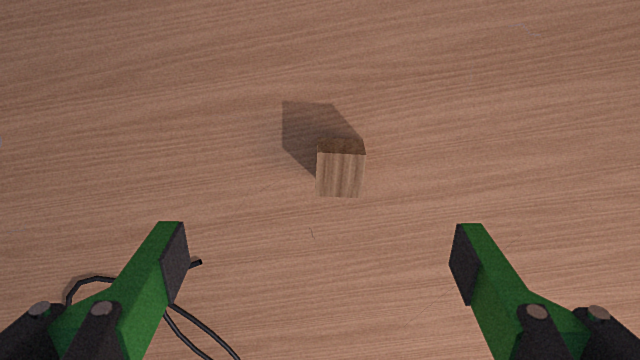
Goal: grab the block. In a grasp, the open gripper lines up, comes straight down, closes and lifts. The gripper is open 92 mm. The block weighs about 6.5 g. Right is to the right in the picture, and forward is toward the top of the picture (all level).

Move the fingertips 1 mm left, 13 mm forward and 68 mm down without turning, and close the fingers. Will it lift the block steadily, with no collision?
No

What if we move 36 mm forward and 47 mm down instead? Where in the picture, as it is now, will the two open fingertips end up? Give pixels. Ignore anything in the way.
[207, 99] and [433, 101]

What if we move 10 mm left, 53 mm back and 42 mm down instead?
[207, 276] and [391, 277]

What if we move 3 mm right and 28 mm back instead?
[208, 302] and [449, 304]
